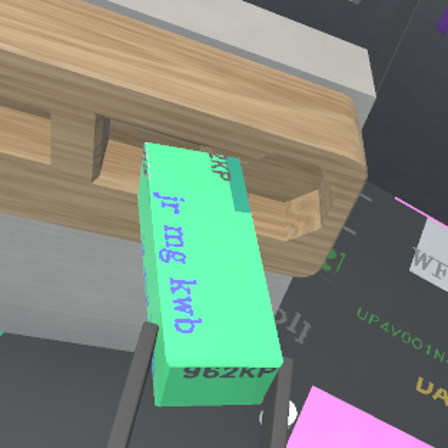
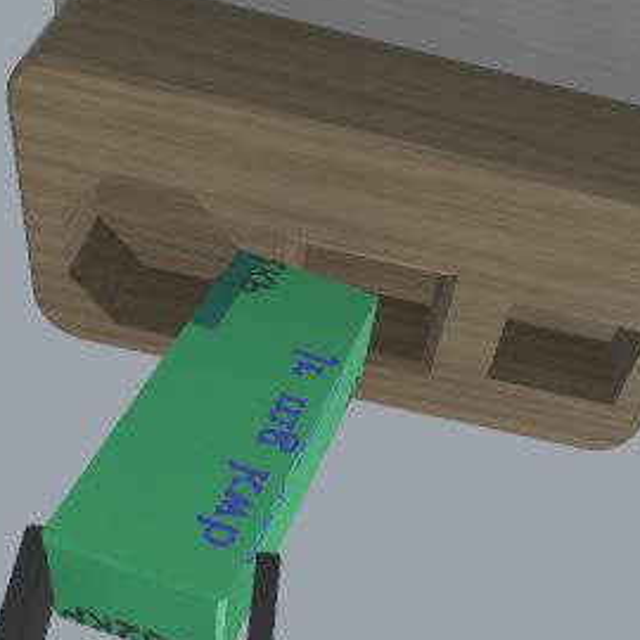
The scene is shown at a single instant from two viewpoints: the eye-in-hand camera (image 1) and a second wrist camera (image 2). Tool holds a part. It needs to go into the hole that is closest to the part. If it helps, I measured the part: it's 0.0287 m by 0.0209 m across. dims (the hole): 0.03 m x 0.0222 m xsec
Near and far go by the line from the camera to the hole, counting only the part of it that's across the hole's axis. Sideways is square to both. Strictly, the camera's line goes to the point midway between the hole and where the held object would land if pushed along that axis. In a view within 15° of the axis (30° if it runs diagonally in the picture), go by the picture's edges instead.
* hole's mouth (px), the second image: (362, 310)
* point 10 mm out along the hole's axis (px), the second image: (356, 341)
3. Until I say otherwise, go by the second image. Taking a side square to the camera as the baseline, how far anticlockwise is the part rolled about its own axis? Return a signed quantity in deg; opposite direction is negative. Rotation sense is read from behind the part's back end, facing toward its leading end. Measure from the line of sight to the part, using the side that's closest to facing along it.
18
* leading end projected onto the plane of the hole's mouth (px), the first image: (188, 170)
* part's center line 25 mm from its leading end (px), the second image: (260, 388)
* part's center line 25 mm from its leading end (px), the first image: (196, 231)
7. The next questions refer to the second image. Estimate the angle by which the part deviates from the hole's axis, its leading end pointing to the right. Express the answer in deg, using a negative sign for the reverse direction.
10
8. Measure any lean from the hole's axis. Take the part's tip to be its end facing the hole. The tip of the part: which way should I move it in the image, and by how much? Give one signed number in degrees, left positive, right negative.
10°
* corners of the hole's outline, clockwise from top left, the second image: (296, 246), (446, 281), (422, 367), (285, 337)
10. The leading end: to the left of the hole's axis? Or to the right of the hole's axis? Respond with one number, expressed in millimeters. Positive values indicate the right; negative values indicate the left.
-11.3
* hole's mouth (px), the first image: (150, 165)
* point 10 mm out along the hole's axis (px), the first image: (147, 185)
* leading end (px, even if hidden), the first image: (187, 175)
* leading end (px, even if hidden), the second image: (304, 313)
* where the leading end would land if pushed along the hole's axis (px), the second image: (306, 305)
